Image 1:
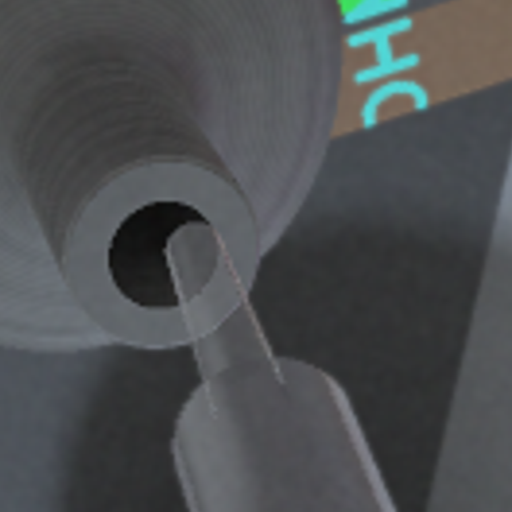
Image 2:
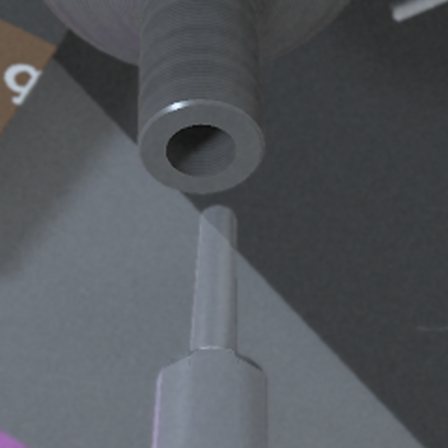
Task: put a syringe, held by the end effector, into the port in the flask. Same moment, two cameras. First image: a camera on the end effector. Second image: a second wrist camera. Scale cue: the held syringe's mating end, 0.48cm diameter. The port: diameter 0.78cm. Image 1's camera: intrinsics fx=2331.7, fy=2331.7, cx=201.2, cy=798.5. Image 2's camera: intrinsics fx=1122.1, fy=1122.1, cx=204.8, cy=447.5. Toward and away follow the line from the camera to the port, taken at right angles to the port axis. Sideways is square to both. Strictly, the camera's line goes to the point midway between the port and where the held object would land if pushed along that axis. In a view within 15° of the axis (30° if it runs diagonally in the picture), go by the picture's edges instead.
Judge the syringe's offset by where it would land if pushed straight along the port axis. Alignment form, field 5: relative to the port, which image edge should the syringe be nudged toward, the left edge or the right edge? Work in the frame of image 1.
Left edge
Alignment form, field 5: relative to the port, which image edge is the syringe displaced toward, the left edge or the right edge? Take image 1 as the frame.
Right edge
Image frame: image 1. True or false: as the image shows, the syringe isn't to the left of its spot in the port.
True
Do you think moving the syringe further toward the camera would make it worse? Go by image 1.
Yes
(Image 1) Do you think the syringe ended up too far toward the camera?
Yes
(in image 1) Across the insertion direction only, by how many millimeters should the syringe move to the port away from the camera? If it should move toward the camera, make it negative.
+2.6 mm
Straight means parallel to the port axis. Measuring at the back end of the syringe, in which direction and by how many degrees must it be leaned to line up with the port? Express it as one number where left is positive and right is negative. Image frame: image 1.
-5°
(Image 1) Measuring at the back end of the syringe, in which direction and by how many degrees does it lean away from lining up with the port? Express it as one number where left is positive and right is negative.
+5°
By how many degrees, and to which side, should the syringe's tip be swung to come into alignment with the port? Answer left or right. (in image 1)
5 degrees, left
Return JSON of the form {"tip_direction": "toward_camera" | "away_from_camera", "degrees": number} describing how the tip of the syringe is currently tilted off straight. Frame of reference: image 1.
{"tip_direction": "toward_camera", "degrees": 4}
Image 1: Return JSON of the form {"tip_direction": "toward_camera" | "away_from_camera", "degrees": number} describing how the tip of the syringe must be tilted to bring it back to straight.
{"tip_direction": "away_from_camera", "degrees": 4}
